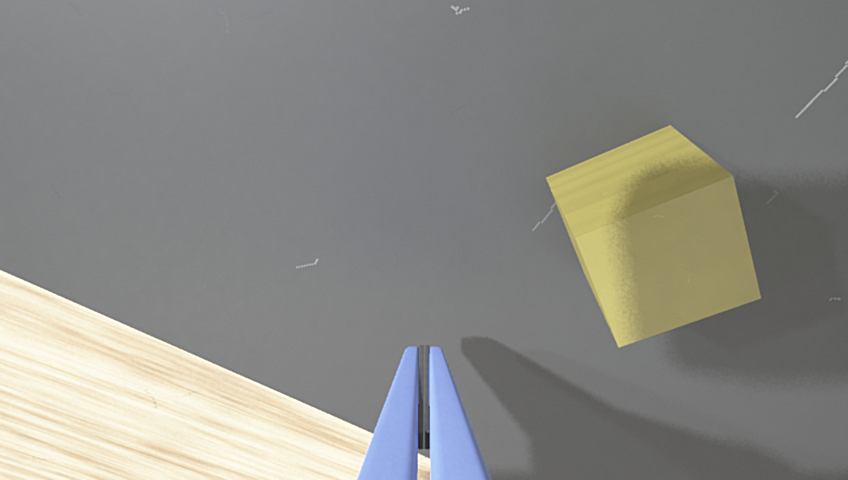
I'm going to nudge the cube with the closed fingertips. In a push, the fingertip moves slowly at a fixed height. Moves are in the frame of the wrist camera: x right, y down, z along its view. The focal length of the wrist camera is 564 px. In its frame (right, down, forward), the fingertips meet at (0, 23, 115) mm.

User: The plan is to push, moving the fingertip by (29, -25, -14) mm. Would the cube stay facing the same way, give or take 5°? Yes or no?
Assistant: No
